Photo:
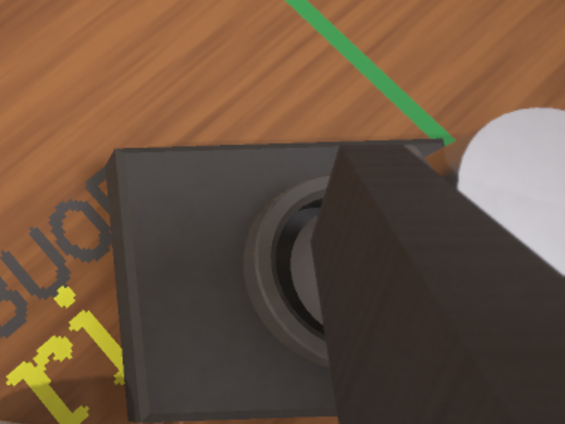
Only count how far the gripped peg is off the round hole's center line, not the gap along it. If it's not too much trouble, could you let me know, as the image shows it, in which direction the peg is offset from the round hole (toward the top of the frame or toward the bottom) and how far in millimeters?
Toward the bottom of the frame, 0.9 mm

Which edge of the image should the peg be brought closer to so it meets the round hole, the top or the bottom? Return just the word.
top
